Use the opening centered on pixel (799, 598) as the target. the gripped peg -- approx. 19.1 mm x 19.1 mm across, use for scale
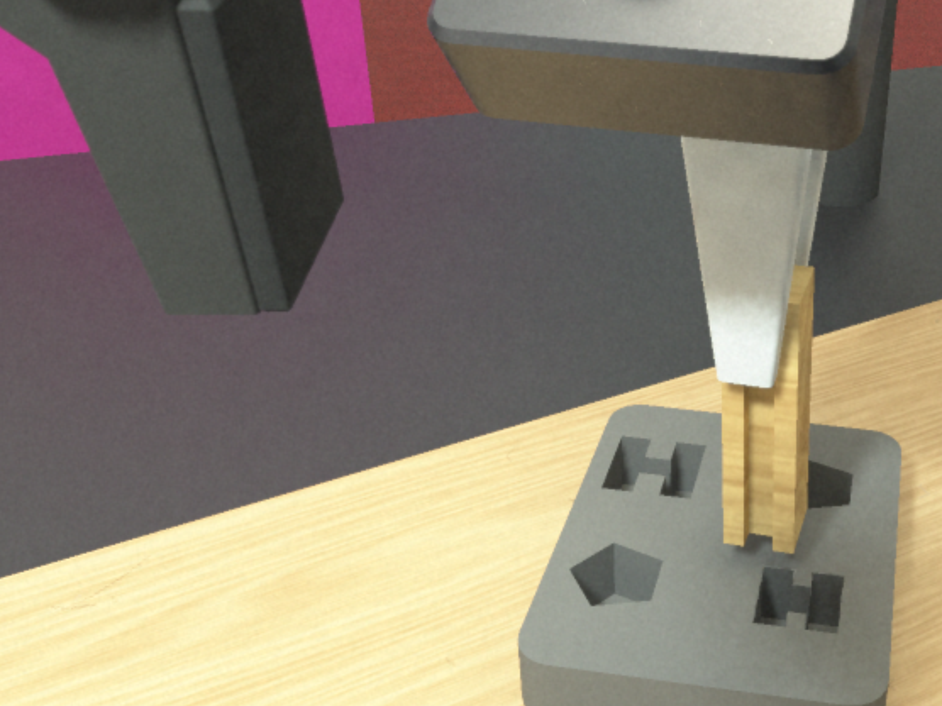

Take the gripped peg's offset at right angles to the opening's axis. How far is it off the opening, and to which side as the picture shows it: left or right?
10.4 mm to the left
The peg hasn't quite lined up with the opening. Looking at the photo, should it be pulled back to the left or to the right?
It should be pulled back to the right.
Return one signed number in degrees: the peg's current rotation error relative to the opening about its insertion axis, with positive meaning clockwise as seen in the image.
5
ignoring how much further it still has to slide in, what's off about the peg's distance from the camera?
it's too far
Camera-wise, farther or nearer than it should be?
Farther
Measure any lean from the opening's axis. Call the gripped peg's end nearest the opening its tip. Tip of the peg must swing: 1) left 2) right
1
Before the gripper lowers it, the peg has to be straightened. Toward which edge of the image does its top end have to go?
Right
